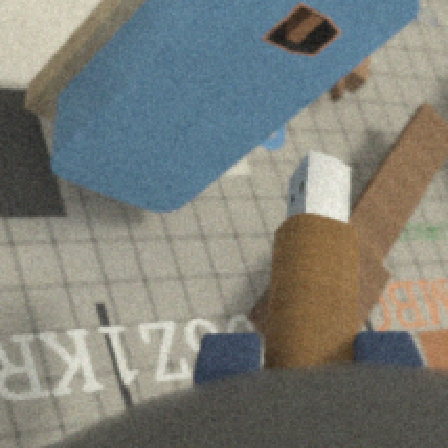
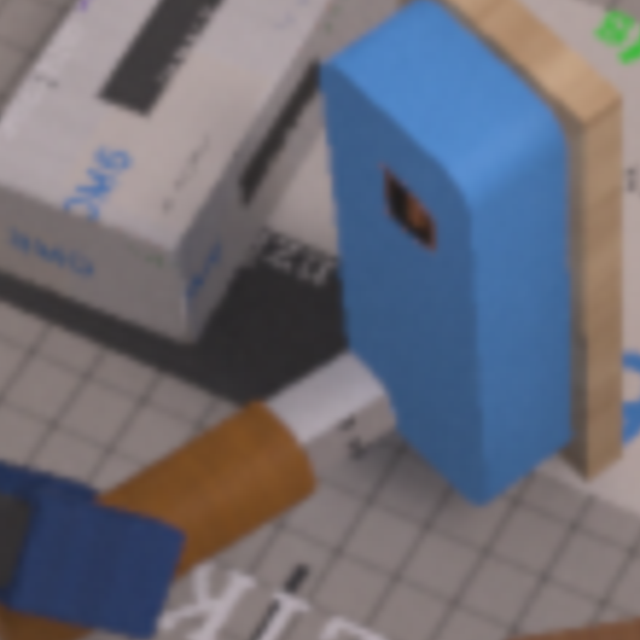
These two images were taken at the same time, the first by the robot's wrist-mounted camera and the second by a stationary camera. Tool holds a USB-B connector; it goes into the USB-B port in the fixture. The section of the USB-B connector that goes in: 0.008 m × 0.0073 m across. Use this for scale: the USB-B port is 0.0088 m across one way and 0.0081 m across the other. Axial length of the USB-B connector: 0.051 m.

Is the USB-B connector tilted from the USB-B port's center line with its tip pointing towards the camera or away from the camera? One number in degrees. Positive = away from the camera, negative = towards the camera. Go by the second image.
-3
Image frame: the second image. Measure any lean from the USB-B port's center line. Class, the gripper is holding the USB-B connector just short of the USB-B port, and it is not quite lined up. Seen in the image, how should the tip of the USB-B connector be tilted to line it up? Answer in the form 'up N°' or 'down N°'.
up 4°
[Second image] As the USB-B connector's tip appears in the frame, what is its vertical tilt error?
Tip tilted down
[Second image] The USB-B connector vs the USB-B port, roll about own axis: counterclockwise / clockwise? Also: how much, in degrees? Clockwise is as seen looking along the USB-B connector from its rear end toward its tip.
15° counterclockwise
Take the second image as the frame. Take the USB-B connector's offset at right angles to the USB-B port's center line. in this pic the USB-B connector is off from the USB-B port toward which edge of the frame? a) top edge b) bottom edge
b
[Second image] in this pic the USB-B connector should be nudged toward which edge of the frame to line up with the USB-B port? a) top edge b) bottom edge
a
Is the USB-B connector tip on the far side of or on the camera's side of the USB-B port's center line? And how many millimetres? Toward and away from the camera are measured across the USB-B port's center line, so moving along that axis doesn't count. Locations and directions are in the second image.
3.8 mm to the far side
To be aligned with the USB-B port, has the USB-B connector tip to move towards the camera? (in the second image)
Yes
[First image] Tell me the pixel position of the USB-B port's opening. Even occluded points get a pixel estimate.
(304, 33)
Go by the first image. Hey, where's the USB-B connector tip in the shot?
(320, 170)
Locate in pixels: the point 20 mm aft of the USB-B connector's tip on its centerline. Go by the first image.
(314, 279)
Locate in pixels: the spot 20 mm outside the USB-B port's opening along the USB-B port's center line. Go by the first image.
(307, 141)
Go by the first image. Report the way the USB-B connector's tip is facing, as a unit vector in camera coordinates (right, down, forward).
[0.06, -0.85, 0.52]
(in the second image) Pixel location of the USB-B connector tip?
(375, 391)
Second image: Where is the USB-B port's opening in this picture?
(410, 212)
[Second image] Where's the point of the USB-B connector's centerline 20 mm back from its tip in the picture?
(228, 482)
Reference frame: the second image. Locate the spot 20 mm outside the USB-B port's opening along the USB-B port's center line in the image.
(273, 309)
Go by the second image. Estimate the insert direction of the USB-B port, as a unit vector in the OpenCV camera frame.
[0.74, -0.57, 0.36]
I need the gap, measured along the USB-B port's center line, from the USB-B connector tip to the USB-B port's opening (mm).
14.8
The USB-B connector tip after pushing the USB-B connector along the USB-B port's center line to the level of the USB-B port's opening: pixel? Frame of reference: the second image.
(473, 319)
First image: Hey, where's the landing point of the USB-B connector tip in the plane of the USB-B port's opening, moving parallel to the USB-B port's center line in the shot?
(318, 94)
